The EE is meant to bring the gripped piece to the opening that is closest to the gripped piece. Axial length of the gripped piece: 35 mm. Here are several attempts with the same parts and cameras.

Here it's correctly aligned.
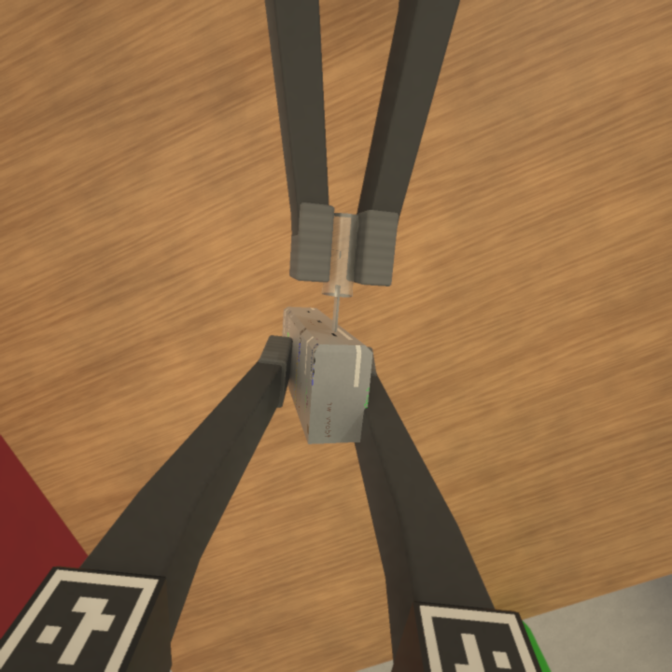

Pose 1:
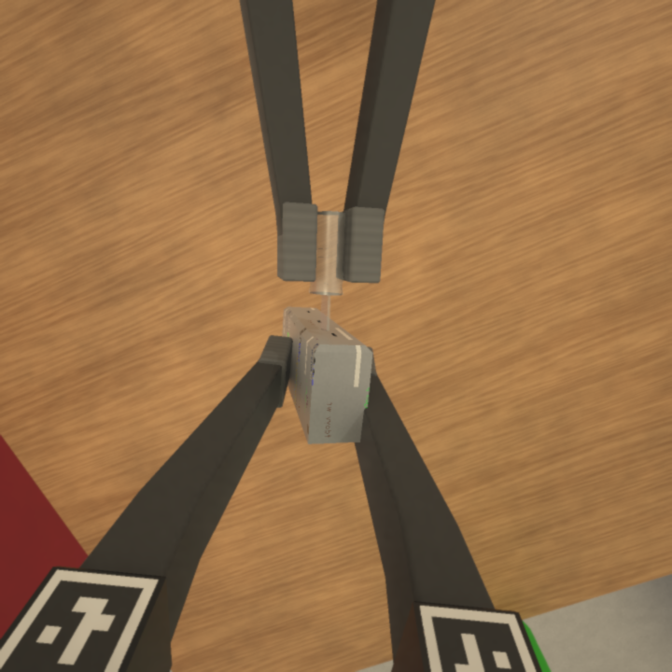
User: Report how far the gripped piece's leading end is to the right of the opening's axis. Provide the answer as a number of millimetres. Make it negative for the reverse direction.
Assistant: -3.1

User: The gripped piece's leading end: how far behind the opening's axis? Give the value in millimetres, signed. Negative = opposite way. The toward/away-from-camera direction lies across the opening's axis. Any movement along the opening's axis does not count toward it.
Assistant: -0.7

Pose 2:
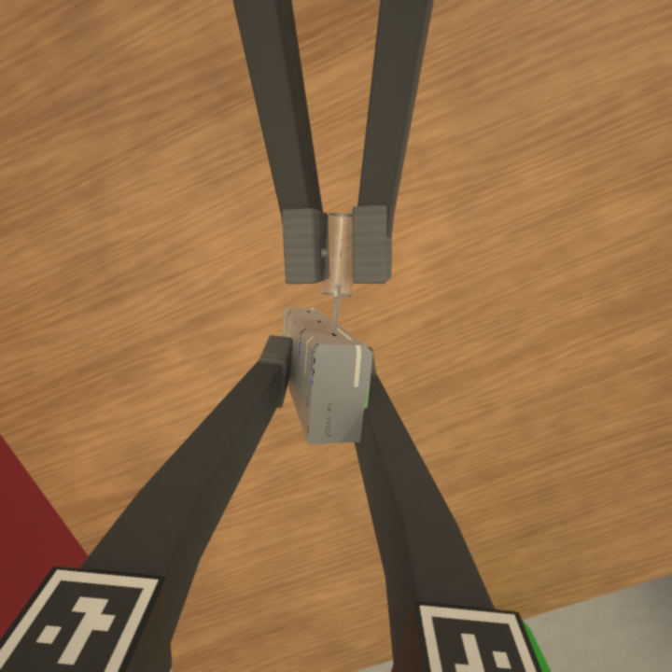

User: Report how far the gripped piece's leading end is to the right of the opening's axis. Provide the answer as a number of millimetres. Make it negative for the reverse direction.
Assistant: 0.0

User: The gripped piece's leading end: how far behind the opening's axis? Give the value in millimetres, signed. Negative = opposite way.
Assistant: 0.1

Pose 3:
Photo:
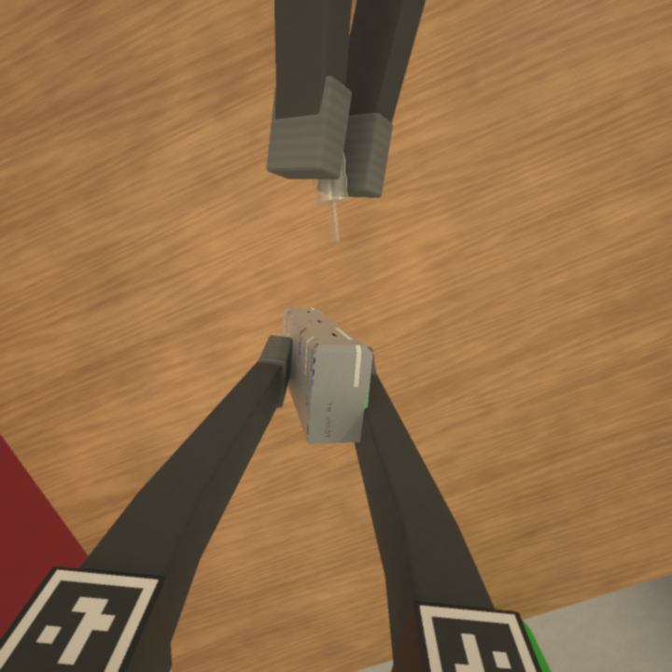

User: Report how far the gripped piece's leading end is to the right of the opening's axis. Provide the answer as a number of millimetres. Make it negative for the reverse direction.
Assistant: -1.8

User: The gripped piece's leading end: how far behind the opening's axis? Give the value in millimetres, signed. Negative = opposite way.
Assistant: -2.5

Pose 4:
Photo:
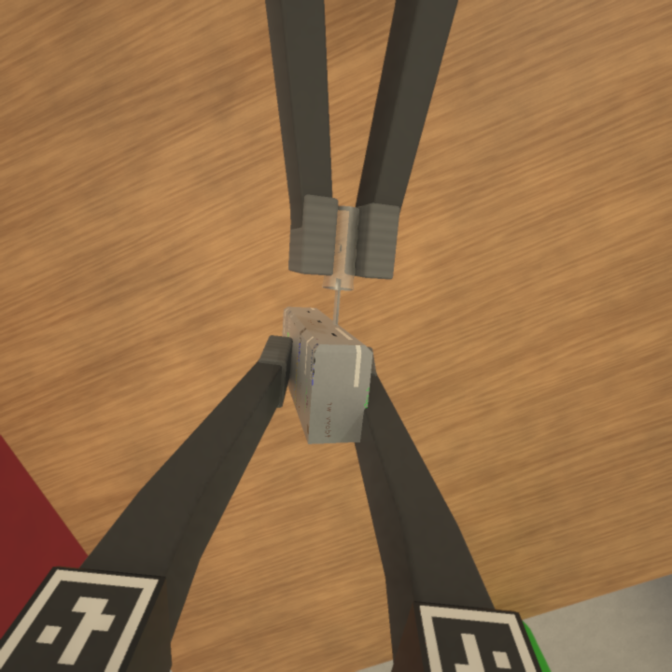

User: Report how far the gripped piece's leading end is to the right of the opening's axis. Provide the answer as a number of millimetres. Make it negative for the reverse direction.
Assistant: 0.1

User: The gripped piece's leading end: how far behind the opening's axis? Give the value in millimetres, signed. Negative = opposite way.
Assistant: 0.1

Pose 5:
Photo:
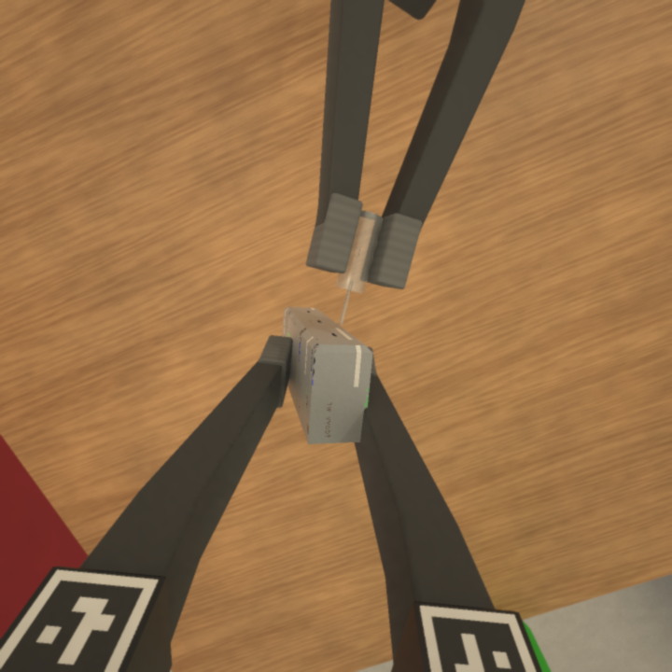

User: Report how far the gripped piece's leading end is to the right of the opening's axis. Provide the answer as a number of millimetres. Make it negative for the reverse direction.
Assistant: 1.9

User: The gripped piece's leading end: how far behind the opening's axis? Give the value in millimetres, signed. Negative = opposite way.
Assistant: 2.5

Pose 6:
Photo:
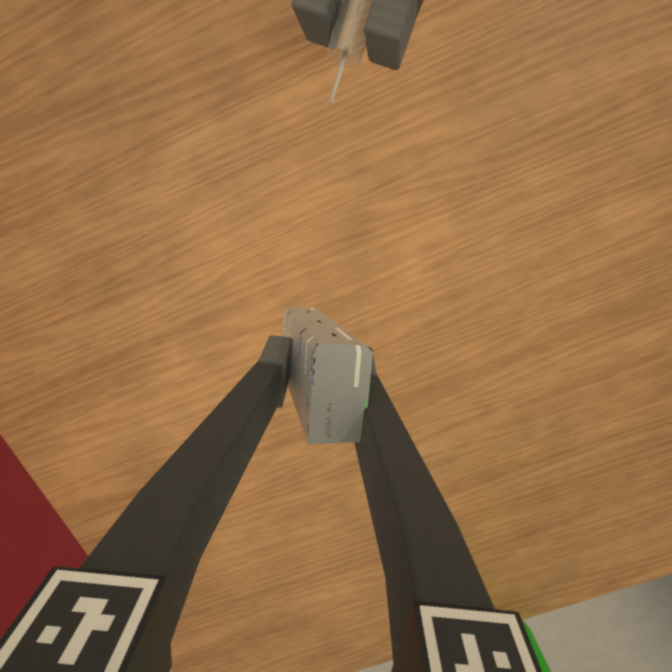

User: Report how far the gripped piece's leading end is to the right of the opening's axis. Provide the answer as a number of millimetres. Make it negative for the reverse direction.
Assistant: -6.2

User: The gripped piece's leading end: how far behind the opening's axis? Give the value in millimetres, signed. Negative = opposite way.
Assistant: -1.8

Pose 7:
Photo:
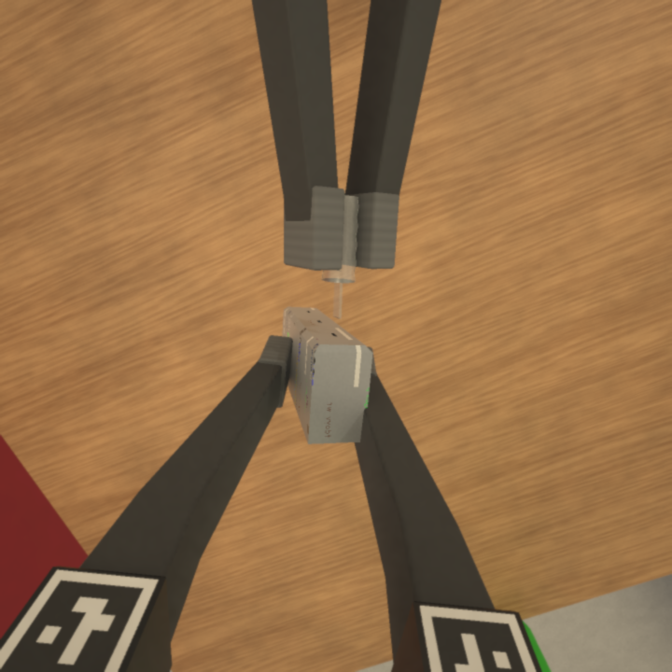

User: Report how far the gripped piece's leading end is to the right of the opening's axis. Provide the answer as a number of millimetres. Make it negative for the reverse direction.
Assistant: 0.5

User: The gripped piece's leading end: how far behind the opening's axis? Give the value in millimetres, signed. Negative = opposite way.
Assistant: -1.8
